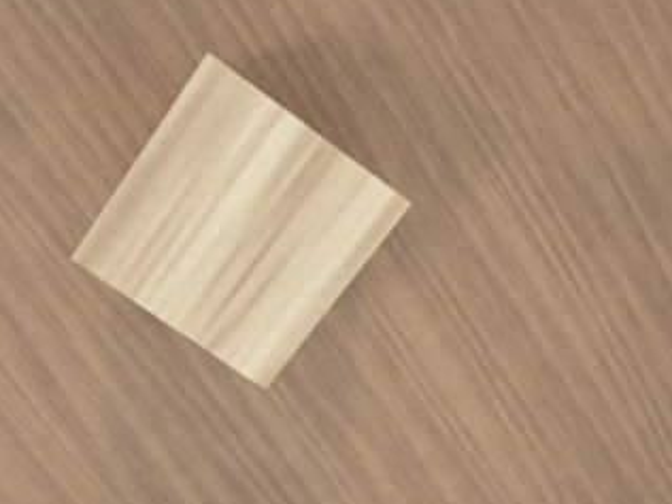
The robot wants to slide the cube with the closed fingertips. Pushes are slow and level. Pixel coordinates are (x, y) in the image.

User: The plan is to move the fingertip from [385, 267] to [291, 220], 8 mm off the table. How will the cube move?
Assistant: It slides along with almost no turn.
